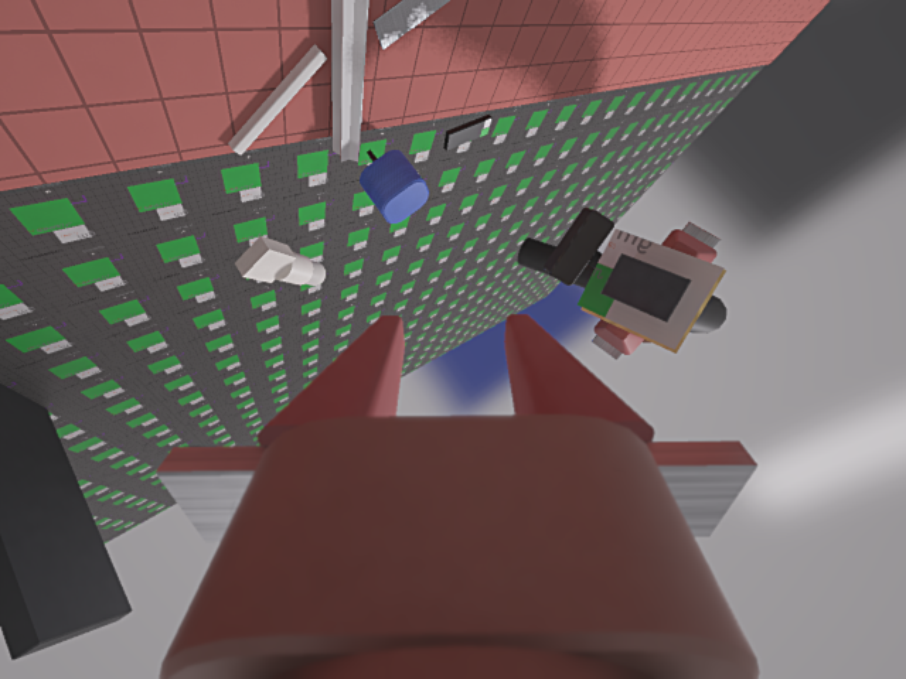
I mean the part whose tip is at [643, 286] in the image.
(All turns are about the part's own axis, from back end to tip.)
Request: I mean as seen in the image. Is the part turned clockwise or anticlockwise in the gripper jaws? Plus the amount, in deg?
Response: 11 degrees anticlockwise

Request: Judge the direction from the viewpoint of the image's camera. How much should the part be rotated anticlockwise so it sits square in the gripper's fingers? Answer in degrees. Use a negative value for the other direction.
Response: -11

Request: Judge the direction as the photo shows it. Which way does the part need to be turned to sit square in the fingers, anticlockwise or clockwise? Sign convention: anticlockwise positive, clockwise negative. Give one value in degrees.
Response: -11

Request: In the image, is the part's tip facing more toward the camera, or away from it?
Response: toward

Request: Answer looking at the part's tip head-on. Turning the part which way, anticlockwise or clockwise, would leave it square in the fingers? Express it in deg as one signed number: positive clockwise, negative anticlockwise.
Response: 11
